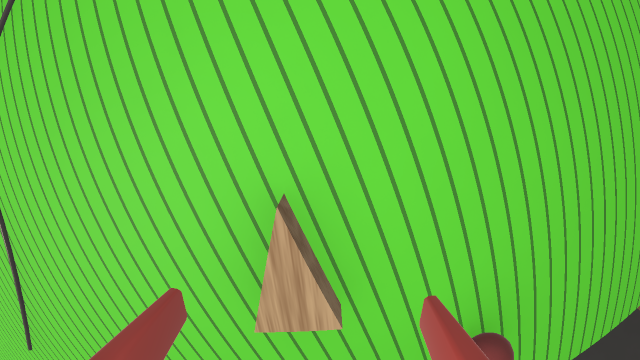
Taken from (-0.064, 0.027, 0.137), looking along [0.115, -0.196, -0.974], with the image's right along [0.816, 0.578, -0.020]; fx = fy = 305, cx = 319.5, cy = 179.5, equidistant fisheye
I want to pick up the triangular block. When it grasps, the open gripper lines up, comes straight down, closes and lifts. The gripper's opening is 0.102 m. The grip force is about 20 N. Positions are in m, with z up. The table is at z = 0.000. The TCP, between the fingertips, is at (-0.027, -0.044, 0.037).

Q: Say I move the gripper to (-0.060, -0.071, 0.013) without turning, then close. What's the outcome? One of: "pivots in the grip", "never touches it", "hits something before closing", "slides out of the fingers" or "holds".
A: hits something before closing
